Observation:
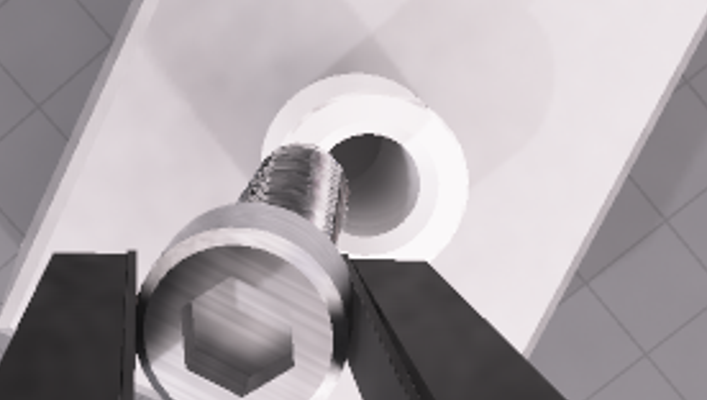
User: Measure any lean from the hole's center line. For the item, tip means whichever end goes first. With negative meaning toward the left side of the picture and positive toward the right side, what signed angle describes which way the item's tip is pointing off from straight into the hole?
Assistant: +11°

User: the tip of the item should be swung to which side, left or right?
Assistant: left

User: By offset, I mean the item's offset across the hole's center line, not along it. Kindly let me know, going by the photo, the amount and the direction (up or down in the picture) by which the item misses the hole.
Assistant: Up, 0.9 mm

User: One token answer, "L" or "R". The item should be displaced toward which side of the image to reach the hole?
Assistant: R

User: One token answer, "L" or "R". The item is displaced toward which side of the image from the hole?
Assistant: L

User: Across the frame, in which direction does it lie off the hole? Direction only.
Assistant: left
